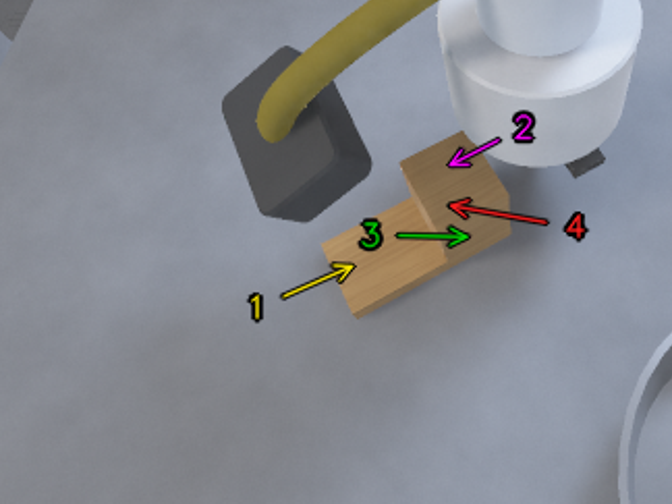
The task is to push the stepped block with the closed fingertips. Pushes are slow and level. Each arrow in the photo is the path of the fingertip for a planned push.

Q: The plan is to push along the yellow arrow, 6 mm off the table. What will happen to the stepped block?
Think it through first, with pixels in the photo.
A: The push goes from (283, 296) to (351, 266).
In the photo, it goes mostly right.
The center of mass is at (440, 213). Projected to the push's height, it's at (444, 224).
The push's line passes through the center of mass.
Pushing right, through the center of mass, slides it with almost no turn.
Answer: It slides along with almost no turn.
